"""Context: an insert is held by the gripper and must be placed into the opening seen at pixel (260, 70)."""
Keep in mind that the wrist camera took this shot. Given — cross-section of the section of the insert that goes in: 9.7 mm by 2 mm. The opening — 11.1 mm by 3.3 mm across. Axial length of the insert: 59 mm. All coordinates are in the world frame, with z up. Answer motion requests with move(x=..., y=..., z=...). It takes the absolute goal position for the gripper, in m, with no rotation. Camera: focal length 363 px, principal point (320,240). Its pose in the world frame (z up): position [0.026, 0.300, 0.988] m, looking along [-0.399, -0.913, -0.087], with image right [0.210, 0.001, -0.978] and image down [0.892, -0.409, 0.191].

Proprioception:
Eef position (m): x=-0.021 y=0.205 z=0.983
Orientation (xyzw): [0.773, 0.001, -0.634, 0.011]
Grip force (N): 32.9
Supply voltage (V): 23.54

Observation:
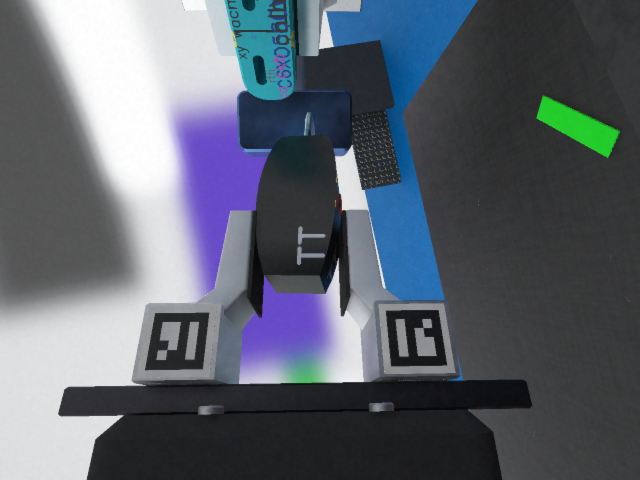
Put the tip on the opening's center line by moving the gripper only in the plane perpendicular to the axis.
move(x=-0.024, y=0.220, z=0.998)
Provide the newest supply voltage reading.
23.54 V
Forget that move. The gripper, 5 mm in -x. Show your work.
Now at x=-0.021 y=0.205 z=0.983
Move by x=-0.005 y=0.000 z=0.000
x: -0.021 - 0.005 = -0.026
y: 0.205 + 0.000 = 0.205
z: 0.983 + 0.000 = 0.983
Final answer: move(x=-0.026, y=0.205, z=0.983)
